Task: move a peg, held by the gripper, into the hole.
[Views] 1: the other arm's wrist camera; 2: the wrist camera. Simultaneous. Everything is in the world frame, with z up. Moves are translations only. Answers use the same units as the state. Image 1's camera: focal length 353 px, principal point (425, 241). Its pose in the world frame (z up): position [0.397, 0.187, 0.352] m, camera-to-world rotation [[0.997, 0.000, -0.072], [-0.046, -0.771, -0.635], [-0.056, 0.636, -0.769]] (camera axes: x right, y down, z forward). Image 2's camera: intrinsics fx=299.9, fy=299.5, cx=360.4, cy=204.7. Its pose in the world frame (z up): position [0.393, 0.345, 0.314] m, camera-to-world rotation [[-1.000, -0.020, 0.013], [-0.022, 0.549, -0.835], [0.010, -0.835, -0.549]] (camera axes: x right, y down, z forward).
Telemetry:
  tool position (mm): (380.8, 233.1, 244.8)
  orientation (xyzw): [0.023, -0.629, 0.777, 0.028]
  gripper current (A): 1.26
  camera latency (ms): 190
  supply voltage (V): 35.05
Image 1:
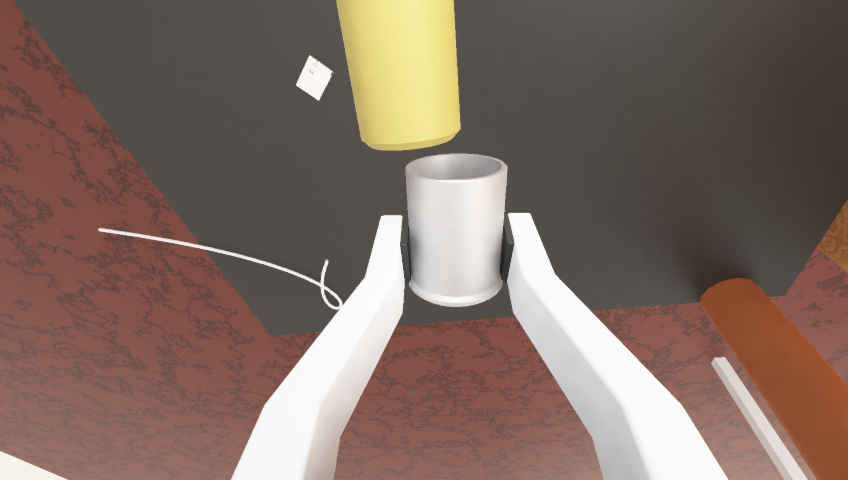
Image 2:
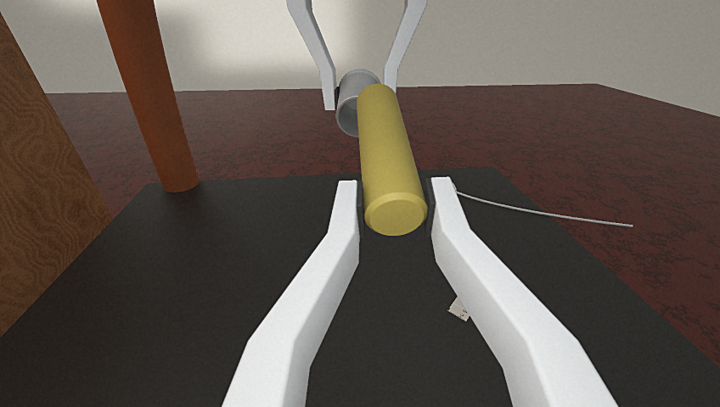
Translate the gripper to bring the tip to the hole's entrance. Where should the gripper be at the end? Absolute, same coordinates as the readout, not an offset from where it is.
(392.6, 217.9, 229.7)
